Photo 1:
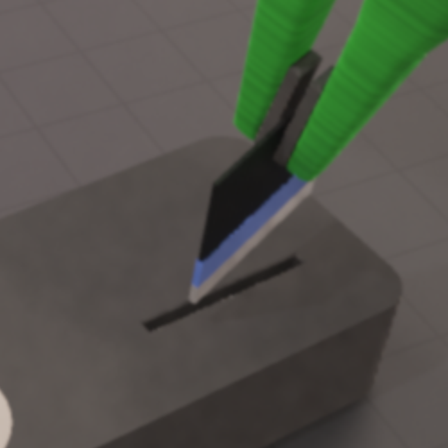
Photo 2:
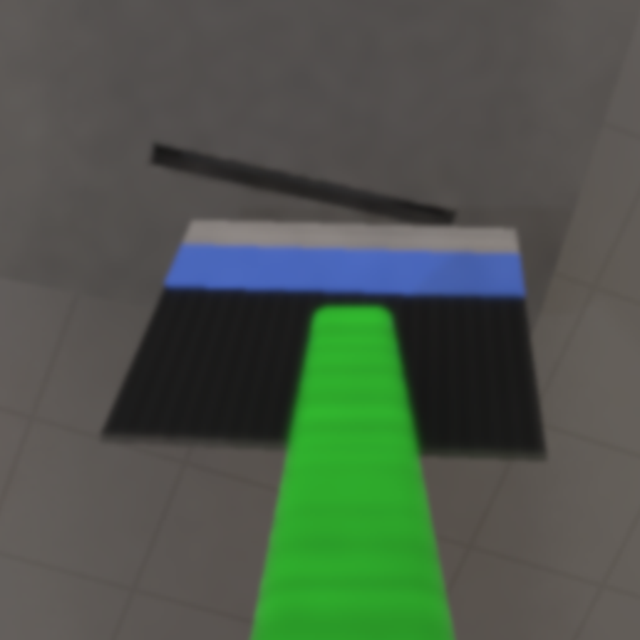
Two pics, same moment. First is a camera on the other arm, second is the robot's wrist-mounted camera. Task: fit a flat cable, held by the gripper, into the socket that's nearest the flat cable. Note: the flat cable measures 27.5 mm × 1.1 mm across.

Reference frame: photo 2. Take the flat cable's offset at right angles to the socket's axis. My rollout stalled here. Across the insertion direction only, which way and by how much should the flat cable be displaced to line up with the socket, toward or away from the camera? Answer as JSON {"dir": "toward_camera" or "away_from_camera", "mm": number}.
{"dir": "toward_camera", "mm": 1.3}

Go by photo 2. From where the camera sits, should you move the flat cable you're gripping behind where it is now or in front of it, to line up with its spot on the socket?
In front

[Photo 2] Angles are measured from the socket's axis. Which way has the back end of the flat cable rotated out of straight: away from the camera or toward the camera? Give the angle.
Away from the camera, 5°

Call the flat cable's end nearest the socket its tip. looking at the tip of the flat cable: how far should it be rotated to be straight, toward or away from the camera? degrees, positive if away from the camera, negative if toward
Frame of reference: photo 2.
+5°

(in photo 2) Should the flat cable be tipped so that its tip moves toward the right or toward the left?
Its tip should move toward the left.

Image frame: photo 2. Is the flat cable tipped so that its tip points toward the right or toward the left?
Its tip points toward the right.

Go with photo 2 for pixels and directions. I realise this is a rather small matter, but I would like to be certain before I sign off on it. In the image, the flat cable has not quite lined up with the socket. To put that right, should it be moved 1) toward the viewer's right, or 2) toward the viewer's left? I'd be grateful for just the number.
2

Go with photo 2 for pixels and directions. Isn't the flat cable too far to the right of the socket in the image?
Yes

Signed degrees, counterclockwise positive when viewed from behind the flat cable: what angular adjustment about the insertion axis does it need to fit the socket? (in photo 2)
-16
